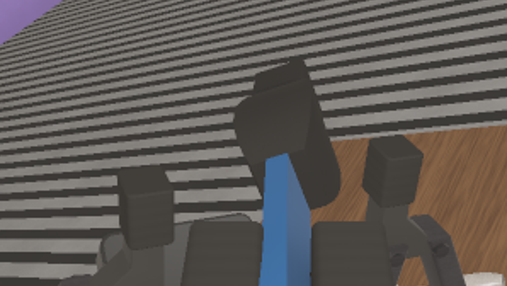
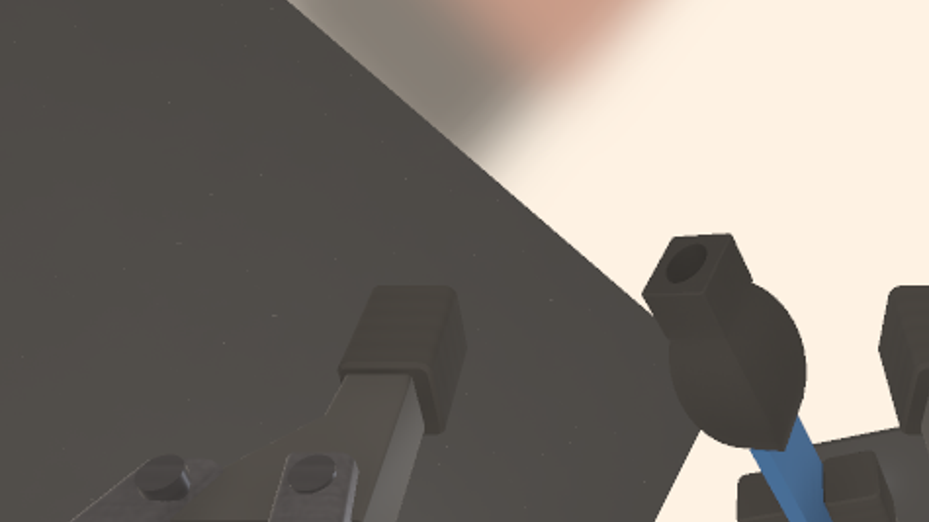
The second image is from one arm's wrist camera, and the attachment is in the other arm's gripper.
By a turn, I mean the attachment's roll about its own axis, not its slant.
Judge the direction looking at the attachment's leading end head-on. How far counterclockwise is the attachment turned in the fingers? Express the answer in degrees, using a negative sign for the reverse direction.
-19
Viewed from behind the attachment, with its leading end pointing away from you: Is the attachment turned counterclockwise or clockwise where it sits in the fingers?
counterclockwise
